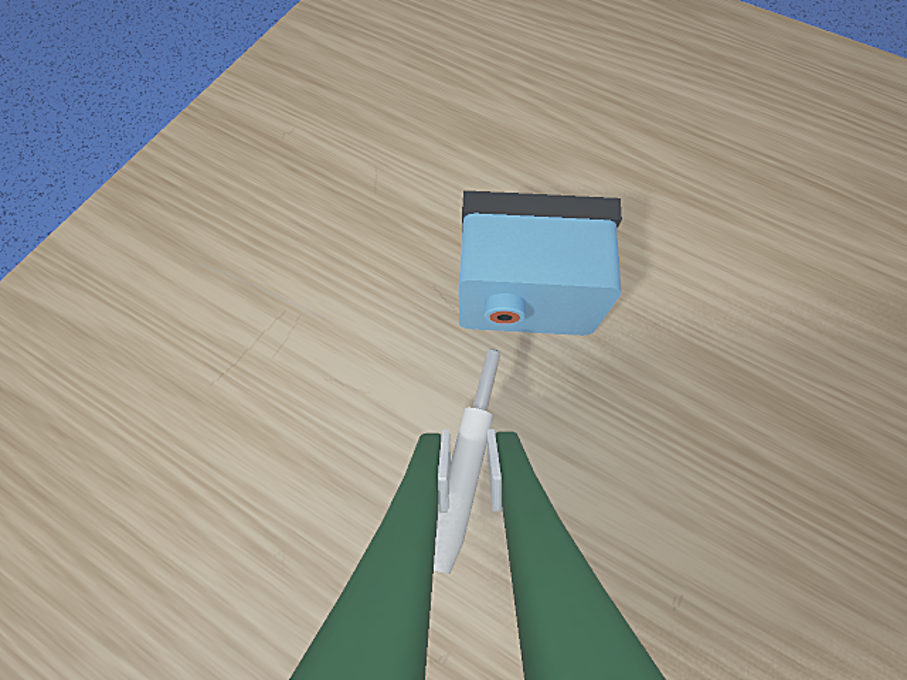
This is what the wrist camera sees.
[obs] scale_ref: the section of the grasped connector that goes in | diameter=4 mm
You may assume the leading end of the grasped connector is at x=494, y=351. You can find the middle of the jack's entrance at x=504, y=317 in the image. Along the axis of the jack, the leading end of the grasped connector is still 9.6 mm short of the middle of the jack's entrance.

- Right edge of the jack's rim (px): x=512, y=317
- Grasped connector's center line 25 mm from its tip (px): x=472, y=438
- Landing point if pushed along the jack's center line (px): x=495, y=319
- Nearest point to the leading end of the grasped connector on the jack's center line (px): x=503, y=349
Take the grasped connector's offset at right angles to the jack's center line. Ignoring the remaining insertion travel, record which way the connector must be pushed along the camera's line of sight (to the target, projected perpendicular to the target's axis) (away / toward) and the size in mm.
Toward, 1.6 mm
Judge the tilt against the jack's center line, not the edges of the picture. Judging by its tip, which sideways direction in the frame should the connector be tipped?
Left
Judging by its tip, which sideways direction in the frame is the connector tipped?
Right
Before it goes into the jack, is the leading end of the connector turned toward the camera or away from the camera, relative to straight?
away
